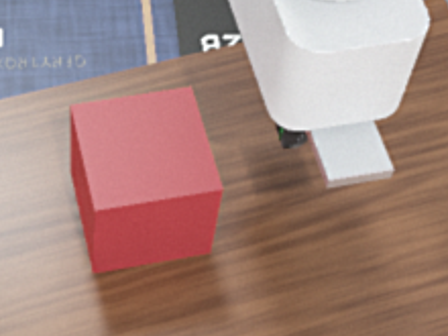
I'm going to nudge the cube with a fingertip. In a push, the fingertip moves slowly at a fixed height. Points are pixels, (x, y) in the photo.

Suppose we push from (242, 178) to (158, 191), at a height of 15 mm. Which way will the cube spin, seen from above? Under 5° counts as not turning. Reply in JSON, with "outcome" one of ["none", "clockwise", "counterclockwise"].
{"outcome": "none"}
